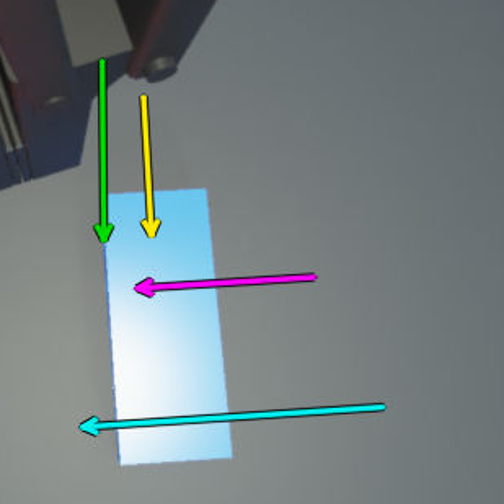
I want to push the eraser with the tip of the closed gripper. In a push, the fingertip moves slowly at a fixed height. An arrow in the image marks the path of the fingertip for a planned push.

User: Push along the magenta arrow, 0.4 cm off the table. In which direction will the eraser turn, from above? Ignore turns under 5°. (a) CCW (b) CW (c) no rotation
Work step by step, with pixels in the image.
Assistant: The push goes from (313, 277) to (137, 288).
In the image, it goes mostly left.
The center of mass is at (161, 324).
The push's line passes above the center of mass.
Pushing left, above the center of mass, turns it counterclockwise.
Answer: a
